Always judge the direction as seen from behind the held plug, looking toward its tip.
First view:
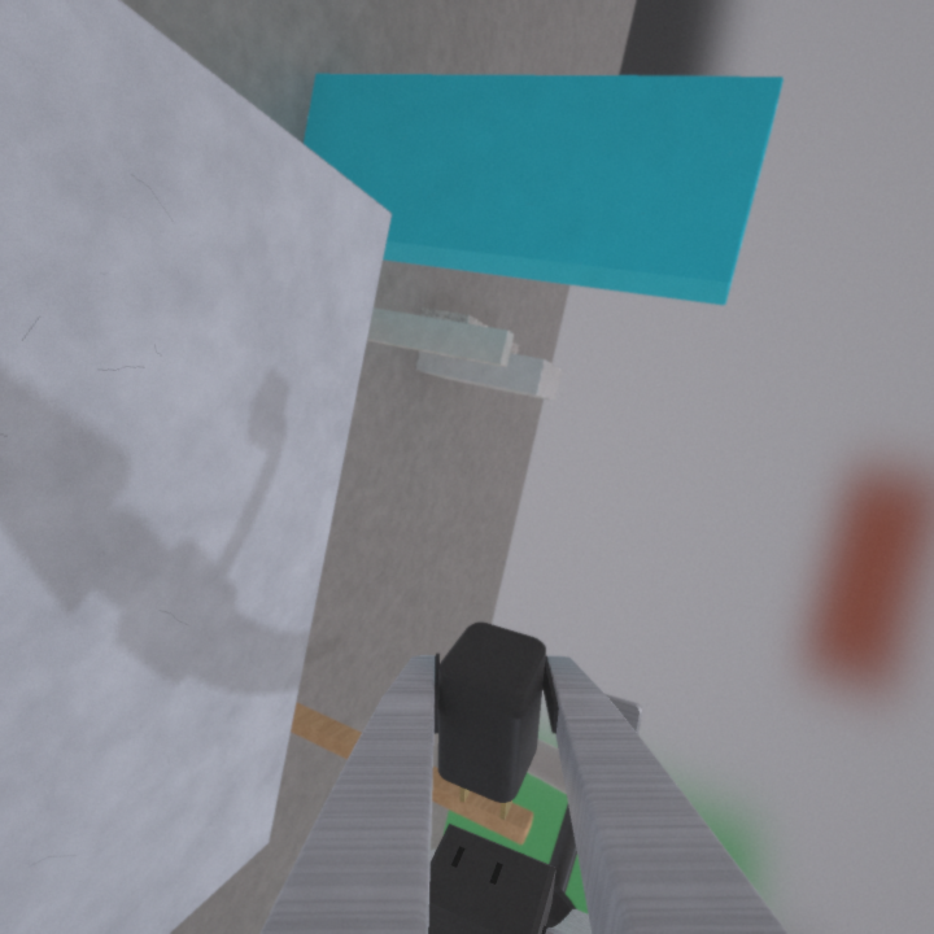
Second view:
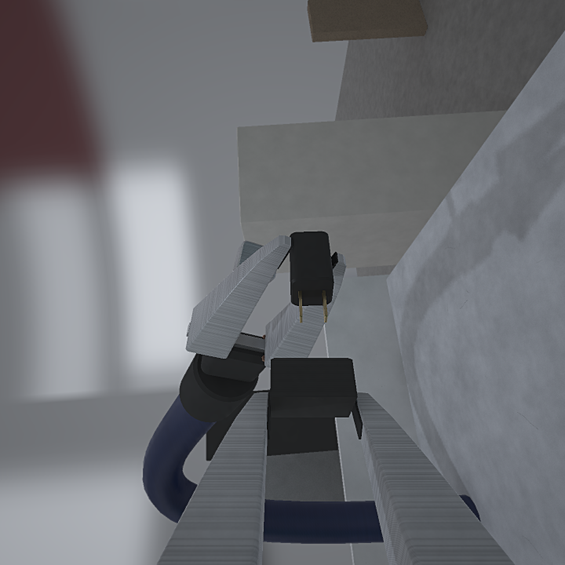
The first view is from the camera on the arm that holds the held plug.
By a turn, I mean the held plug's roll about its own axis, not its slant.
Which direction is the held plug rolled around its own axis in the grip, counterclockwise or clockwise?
clockwise
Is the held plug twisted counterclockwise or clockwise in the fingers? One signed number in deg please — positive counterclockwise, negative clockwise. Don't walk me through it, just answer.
-26
